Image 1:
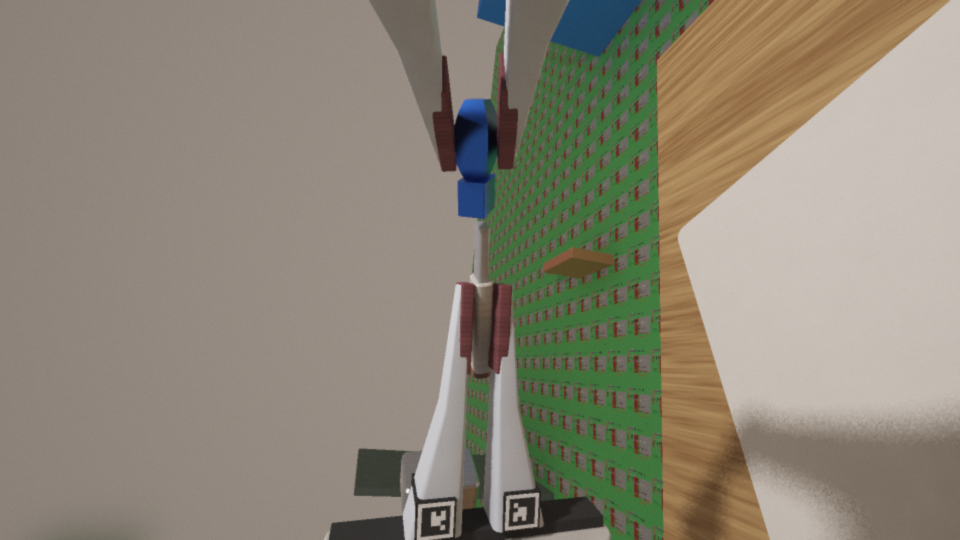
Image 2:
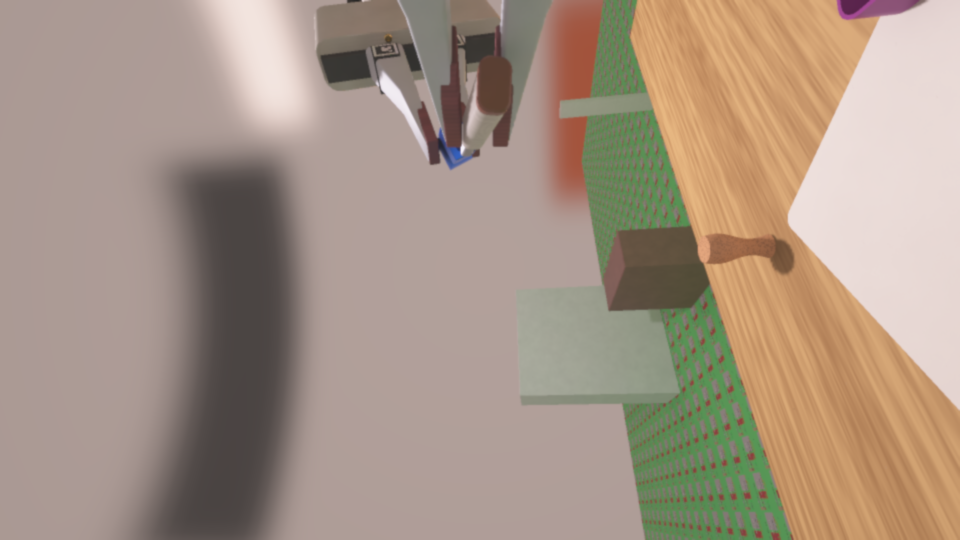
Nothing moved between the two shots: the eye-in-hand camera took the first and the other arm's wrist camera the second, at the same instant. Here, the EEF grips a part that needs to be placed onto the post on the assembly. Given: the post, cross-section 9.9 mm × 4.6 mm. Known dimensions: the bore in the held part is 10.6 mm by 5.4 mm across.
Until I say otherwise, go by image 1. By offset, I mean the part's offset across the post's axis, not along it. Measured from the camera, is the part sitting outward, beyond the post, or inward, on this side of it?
Inward

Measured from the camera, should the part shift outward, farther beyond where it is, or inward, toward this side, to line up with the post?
Outward

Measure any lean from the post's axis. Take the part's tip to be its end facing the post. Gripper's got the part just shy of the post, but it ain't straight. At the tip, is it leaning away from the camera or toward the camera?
Away

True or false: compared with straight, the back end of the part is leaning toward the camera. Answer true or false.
true

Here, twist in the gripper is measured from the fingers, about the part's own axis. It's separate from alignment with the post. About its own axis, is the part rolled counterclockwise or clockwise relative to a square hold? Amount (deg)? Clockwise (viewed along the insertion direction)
clockwise, 17 degrees

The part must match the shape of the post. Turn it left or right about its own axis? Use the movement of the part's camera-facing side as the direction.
right

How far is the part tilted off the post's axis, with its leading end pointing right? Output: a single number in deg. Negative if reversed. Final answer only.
0

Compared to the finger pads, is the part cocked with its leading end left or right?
left

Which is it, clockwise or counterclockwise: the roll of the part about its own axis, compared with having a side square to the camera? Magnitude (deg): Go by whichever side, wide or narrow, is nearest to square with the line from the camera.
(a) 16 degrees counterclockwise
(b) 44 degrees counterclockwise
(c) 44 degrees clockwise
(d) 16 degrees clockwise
d
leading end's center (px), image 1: [476, 211]
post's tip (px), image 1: [482, 224]
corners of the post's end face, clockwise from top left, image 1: [474, 221], [484, 221], [490, 228], [479, 228]
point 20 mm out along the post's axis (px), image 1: [482, 177]
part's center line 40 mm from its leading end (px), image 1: [477, 104]
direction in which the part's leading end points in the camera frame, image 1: [-0.01, 0.90, 0.44]
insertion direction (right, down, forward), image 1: [-0.01, 0.91, 0.41]
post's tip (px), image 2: [466, 145]
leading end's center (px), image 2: [458, 139]
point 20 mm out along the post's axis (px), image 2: [462, 153]
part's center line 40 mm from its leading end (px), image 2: [451, 153]
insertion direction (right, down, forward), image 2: [0.13, 0.10, -0.99]
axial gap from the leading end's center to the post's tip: 7.0 mm
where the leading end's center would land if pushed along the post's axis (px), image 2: [459, 135]
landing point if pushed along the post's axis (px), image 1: [476, 228]
